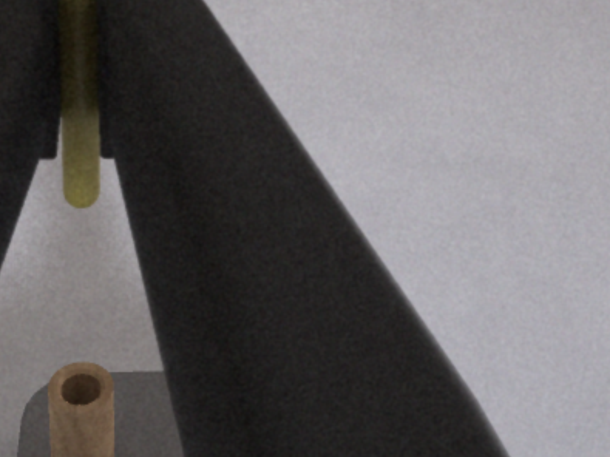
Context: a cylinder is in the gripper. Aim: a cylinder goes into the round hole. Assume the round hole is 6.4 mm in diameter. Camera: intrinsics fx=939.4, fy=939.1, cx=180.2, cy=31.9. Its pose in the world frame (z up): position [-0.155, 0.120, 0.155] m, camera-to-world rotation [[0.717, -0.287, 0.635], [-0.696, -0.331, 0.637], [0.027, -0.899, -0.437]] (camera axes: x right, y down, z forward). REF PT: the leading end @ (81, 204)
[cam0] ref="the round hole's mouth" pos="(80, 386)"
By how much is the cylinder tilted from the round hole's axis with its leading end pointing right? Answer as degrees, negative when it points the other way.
0
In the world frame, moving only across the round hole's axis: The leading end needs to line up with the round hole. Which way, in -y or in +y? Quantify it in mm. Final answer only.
3.9 mm -y
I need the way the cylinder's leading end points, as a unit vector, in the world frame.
[0.00, 0.00, -1.00]
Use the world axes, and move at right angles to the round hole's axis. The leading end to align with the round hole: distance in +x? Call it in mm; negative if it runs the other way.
-4.1
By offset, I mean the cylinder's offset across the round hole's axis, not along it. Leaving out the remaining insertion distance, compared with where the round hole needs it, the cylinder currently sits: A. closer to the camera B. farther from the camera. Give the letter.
B
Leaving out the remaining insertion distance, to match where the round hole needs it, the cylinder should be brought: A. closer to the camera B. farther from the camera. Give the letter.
A
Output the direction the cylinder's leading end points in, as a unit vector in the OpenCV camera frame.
[-0.03, 0.90, 0.44]
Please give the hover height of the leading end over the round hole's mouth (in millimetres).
30.8
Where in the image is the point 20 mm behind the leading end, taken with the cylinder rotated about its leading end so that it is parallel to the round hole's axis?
(79, 87)
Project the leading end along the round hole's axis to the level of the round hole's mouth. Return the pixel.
(85, 359)
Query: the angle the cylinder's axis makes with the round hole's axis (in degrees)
0
